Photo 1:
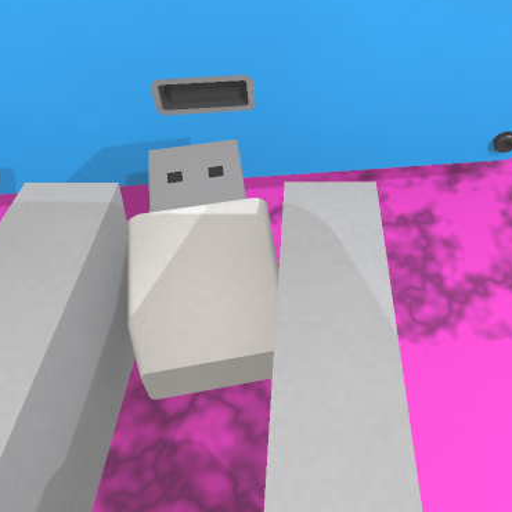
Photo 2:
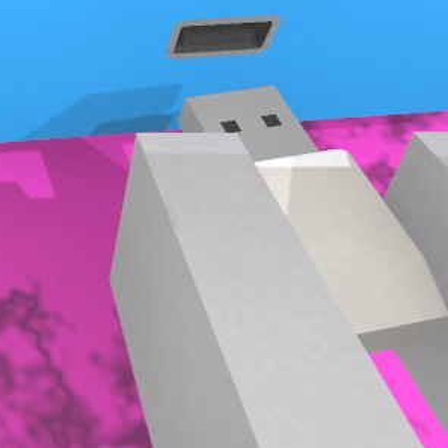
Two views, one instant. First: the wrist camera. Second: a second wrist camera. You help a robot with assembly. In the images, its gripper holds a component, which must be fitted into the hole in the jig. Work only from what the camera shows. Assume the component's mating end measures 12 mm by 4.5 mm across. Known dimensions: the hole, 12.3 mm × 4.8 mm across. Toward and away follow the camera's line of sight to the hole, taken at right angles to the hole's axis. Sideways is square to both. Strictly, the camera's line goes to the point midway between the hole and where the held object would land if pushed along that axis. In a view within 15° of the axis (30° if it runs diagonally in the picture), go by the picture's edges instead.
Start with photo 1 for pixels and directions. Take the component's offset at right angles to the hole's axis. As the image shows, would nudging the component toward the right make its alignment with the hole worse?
No
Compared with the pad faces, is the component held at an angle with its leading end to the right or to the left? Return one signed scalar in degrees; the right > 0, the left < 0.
-10
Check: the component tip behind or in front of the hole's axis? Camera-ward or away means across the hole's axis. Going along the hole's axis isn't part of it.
behind
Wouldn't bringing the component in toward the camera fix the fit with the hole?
Yes
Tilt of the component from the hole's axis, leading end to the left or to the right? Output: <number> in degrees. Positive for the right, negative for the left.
-5
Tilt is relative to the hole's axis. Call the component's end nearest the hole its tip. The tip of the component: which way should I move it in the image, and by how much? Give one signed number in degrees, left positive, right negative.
-5°
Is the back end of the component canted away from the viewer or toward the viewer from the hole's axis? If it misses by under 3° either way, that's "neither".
neither
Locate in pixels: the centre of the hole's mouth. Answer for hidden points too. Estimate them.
(204, 95)
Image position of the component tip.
(195, 154)
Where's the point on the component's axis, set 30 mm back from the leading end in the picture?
(213, 352)
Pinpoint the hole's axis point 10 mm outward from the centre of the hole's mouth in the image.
(202, 145)
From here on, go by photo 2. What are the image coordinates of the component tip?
(224, 102)
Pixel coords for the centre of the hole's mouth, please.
(222, 37)
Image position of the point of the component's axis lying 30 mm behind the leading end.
(355, 318)
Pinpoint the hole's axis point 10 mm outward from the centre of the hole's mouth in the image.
(250, 92)
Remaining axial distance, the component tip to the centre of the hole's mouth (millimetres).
8 mm
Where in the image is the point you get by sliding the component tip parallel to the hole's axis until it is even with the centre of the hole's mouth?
(203, 57)
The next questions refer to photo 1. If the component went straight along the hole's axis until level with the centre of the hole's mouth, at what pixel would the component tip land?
(196, 113)
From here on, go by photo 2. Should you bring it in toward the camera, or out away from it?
In toward the camera
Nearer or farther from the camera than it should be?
farther
